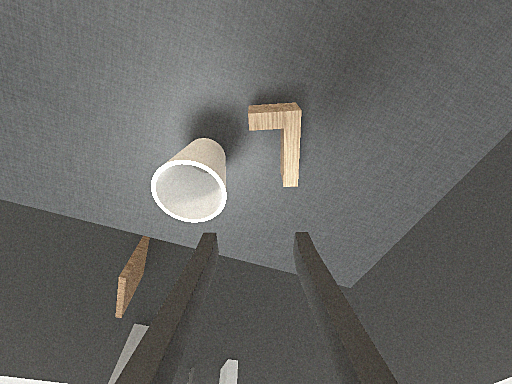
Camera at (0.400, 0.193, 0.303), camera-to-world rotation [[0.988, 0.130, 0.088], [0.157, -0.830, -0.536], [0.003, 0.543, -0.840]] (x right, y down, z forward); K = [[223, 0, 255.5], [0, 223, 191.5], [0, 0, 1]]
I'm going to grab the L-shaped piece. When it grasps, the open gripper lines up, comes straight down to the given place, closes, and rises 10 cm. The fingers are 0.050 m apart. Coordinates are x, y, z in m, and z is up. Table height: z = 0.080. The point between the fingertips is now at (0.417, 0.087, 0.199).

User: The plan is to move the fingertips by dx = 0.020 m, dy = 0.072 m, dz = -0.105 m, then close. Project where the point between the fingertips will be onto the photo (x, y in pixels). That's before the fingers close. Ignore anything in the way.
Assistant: (290, 101)

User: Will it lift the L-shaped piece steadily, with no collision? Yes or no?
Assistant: No

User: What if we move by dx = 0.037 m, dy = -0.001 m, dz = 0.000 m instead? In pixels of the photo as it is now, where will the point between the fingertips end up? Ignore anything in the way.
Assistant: (309, 249)

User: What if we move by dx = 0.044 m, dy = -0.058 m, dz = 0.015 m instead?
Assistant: (301, 317)

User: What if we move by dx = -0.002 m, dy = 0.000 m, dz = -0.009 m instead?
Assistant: (252, 232)

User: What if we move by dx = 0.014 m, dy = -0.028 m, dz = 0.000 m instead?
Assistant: (268, 271)

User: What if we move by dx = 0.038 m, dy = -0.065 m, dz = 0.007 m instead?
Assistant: (289, 311)

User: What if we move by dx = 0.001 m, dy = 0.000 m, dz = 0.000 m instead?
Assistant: (257, 242)

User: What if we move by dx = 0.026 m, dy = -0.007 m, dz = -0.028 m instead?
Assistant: (286, 226)

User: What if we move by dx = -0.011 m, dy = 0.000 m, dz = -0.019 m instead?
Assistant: (240, 221)
